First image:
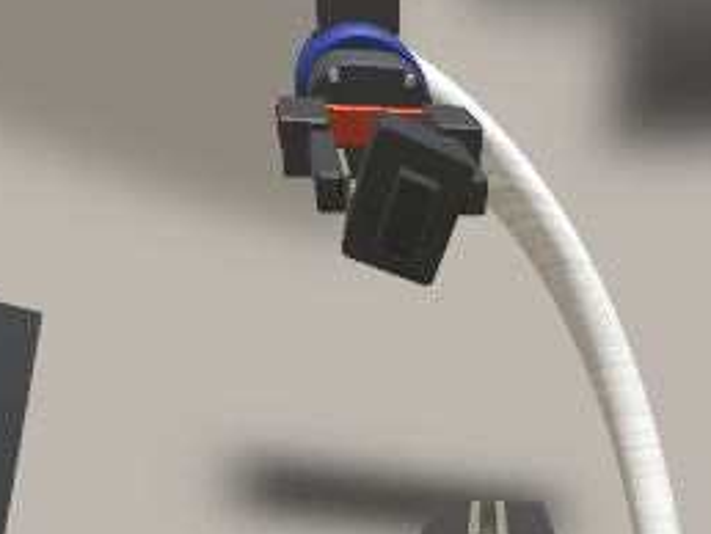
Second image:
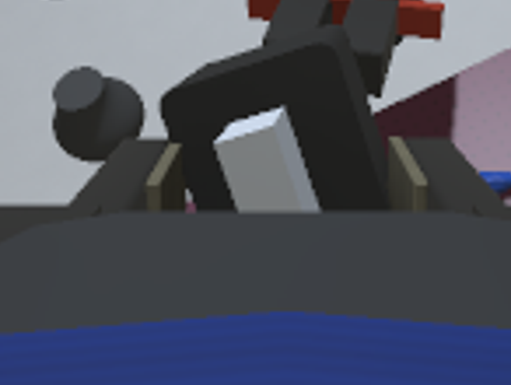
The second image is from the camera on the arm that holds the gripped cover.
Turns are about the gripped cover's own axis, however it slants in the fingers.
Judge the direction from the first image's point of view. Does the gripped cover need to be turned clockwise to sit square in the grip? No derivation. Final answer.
No

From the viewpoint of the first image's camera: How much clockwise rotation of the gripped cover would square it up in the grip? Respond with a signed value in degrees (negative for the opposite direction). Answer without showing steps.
-18.8

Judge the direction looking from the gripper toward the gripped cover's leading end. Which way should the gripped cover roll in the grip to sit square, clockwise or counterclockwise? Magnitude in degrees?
18.8° clockwise

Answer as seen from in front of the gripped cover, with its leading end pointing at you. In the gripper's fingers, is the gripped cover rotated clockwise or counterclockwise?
Clockwise
